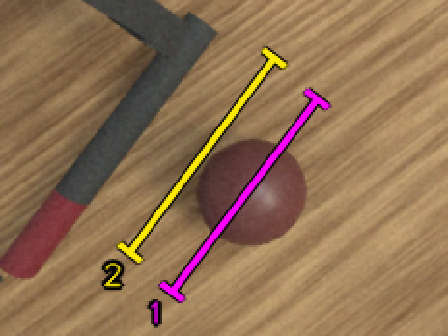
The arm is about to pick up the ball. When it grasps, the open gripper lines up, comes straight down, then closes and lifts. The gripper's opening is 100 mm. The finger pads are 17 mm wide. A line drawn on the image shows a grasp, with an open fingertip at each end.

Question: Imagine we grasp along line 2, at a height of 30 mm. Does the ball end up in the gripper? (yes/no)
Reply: no
